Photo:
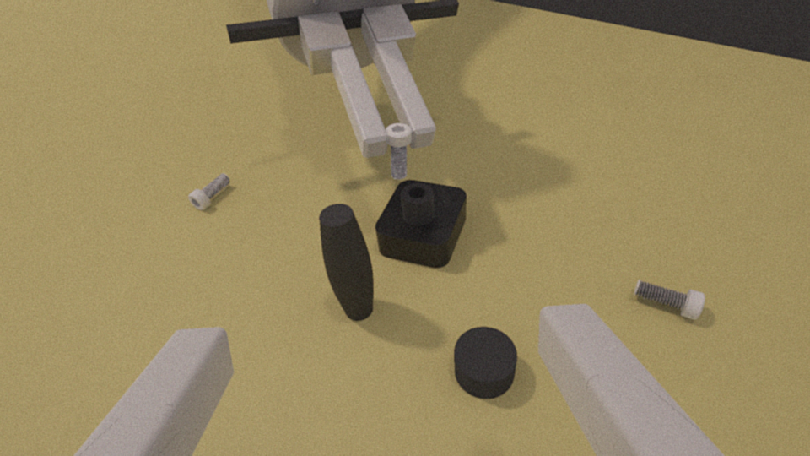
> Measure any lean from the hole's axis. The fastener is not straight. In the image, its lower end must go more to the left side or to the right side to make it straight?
right

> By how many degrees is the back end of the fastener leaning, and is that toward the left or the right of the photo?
4°, toward the right.

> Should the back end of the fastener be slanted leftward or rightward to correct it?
It should be slanted leftward.

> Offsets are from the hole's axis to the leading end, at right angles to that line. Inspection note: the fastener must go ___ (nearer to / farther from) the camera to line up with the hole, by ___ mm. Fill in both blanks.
Nearer to, 7.8 mm

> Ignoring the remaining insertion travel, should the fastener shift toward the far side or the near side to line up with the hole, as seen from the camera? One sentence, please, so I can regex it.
It should shift toward the near side.

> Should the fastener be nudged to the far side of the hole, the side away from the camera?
No

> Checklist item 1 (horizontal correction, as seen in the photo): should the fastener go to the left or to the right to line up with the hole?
Right

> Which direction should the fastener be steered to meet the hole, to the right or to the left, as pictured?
It should be steered to the right.

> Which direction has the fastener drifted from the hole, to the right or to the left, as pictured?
It has drifted to the left.
